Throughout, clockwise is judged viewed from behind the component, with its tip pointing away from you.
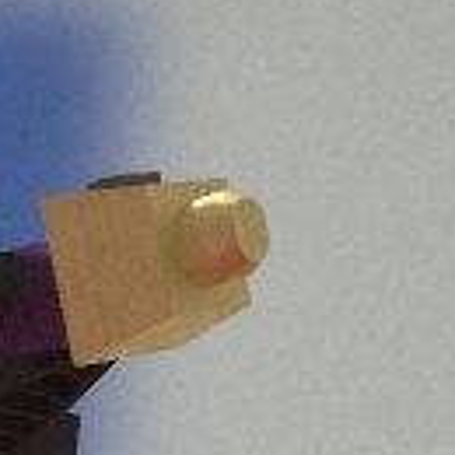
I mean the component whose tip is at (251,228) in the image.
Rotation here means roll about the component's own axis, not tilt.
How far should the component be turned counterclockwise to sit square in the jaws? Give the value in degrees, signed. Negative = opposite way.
22

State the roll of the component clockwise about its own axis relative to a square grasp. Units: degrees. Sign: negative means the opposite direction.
22
